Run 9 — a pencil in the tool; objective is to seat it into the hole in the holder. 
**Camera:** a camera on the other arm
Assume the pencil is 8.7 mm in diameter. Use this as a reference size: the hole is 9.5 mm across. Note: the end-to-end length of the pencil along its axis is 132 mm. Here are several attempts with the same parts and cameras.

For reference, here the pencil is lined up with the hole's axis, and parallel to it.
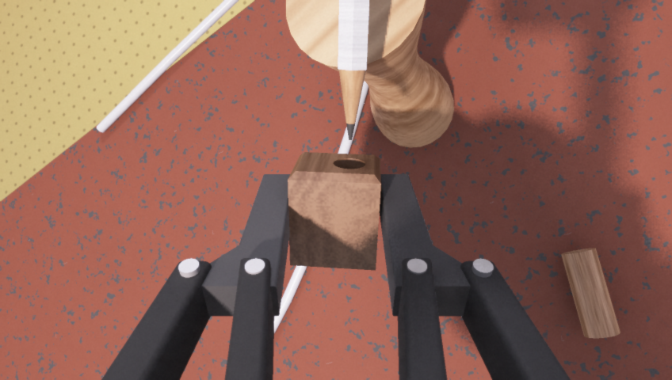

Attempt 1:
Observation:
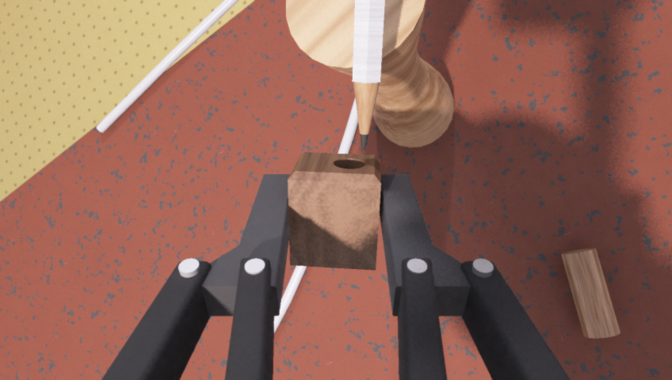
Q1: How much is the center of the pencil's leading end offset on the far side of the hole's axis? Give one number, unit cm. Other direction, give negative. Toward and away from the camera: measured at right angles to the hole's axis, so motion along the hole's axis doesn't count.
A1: 0.17

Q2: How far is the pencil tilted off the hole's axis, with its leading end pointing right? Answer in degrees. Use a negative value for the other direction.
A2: 0

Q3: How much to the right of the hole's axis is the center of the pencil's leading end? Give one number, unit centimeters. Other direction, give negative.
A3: 0.39

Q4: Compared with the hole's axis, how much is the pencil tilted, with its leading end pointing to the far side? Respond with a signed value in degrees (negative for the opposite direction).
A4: 0
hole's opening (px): [349, 163]
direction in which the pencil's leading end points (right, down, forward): [-0.02, 0.92, 0.38]

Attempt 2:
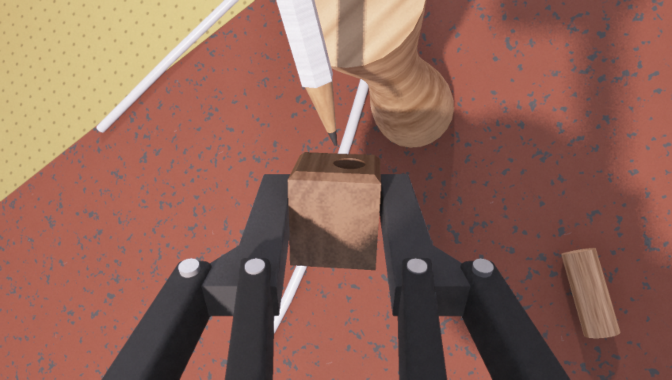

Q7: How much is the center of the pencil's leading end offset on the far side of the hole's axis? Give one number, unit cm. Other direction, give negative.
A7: -0.44

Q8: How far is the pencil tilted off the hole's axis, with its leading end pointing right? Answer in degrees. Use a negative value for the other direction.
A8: 14

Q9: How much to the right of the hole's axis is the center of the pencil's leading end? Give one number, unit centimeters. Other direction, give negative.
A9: -0.41

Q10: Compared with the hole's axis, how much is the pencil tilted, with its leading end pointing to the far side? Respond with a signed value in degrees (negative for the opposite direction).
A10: 16
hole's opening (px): [349, 163]
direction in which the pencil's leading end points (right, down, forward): [0.22, 0.76, 0.61]
